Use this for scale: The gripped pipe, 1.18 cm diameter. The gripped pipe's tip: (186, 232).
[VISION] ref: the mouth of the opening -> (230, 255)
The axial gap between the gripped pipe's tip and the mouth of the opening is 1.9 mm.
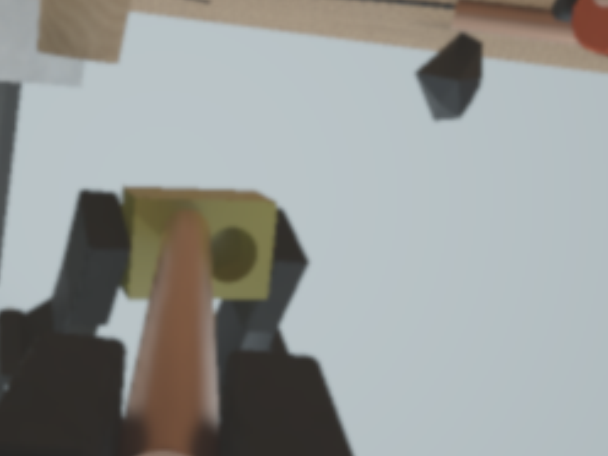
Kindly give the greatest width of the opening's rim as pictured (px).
58 px
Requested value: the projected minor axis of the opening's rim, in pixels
53 px
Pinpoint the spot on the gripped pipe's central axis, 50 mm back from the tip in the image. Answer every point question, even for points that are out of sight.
(181, 294)
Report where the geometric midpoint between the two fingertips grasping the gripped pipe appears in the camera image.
(169, 437)
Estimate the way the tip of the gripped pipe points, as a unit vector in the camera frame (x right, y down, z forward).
[0.05, -0.19, 0.98]
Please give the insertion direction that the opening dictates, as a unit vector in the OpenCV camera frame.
[-0.25, -0.19, 0.95]
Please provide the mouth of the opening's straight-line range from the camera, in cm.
20.4 cm
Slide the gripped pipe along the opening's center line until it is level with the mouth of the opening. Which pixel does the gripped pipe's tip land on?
(184, 230)
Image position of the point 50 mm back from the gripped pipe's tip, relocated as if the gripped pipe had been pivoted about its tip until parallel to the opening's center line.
(259, 294)
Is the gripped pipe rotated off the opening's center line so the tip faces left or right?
Right
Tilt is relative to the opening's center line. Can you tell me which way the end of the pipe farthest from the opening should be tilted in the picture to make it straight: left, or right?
Right
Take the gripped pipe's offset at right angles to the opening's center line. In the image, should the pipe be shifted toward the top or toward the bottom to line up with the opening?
Toward the bottom
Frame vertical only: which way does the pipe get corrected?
Toward the bottom
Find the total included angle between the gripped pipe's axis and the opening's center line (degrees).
17°
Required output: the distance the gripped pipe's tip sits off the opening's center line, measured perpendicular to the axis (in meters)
0.0142 m
